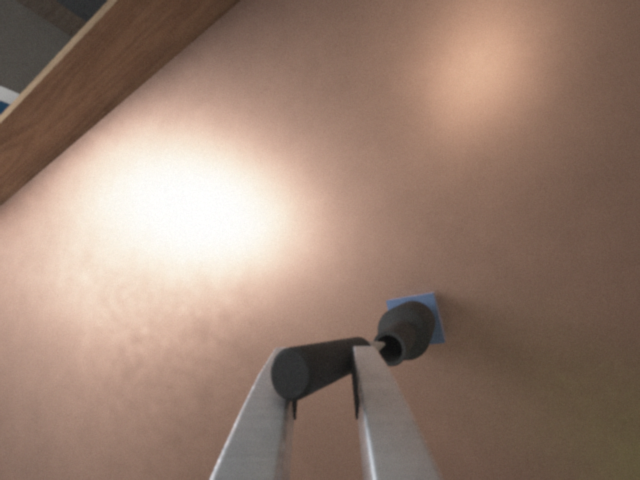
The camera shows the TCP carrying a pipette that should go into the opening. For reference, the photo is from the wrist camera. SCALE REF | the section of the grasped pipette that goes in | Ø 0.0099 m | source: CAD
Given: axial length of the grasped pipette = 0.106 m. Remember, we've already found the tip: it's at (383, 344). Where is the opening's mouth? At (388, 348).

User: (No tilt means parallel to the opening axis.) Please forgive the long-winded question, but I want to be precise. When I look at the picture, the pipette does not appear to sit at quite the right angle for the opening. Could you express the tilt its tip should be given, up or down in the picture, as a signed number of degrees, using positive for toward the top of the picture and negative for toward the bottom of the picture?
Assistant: +7°
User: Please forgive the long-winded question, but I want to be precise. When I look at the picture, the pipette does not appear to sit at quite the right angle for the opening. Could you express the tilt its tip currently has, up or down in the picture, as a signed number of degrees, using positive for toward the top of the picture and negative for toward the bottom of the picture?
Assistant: -7°
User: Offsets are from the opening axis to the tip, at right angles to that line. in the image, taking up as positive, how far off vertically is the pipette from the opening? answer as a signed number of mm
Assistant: +5.1 mm
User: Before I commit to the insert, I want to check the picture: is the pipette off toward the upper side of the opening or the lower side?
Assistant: It's off toward the upper side in the picture.
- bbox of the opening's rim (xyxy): [376, 334, 402, 362]
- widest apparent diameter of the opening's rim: 29 px
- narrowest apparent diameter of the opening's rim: 25 px
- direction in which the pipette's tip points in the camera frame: [0.40, 0.26, 0.88]
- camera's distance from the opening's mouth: 19.1 cm
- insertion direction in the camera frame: [0.40, 0.13, 0.91]
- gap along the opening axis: 13.3 mm
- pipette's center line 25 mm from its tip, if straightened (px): (372, 354)
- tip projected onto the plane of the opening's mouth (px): (387, 339)
